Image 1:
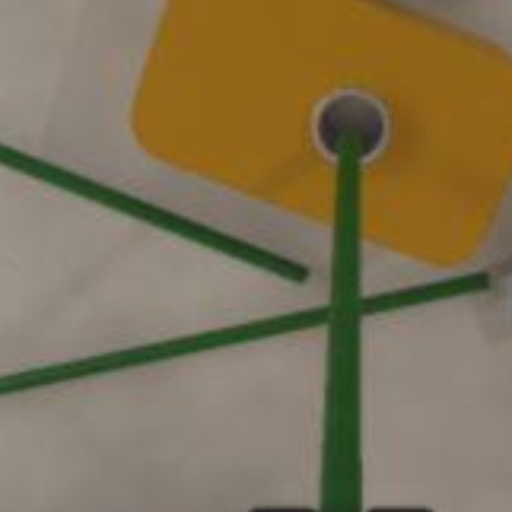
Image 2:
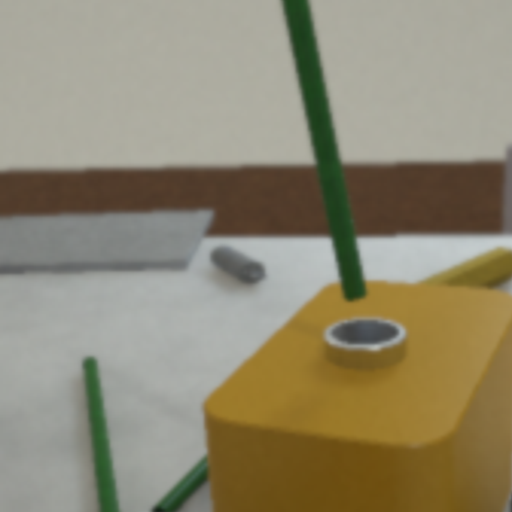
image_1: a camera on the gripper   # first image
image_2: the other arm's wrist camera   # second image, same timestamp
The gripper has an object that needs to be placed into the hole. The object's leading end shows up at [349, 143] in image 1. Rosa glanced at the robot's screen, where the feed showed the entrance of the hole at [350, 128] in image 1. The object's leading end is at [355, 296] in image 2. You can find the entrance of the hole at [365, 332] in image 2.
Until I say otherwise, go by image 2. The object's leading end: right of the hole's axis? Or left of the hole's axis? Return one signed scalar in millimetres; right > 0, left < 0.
-1.9
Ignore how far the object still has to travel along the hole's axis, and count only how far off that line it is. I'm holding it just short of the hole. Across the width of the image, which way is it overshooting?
To the left.
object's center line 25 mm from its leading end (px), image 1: [348, 184]
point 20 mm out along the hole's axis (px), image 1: [347, 143]
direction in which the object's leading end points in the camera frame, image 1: [-0.03, -0.46, 0.89]
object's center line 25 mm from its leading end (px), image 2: [333, 187]
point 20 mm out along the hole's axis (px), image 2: [363, 245]
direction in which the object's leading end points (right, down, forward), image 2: [0.23, 0.89, 0.39]
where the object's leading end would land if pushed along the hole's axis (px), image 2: [356, 332]
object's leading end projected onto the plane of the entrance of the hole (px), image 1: [350, 136]
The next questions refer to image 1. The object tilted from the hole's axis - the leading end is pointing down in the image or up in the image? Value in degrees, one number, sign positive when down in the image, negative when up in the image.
-10
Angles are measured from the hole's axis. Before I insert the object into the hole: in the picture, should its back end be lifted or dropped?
Lifted
